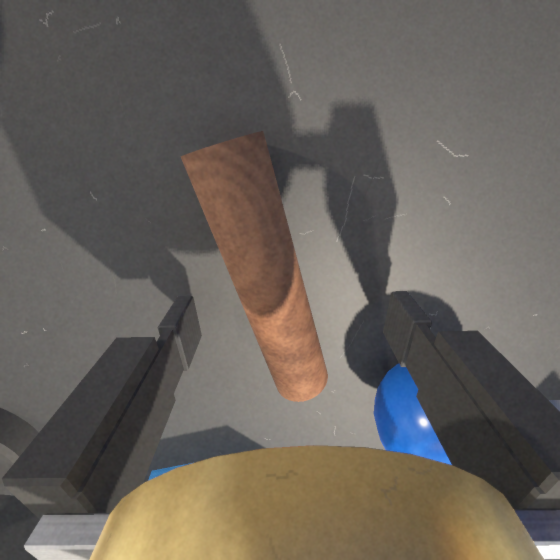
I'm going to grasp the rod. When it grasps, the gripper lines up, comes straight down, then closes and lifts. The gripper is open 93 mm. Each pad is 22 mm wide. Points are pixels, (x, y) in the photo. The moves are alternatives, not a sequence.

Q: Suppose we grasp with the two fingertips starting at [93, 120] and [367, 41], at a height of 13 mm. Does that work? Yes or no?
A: No

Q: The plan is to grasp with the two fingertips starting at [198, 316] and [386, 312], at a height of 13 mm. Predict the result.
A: It's held firmly, and lifts cleanly.

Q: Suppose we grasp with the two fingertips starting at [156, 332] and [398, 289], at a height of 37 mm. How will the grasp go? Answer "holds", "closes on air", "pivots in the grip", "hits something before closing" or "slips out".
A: closes on air

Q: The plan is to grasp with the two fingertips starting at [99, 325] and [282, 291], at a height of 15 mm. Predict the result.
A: A finger hits the rod on the way in.

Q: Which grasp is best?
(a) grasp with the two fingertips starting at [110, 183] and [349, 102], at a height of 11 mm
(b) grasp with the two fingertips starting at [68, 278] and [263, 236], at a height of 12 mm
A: (a)
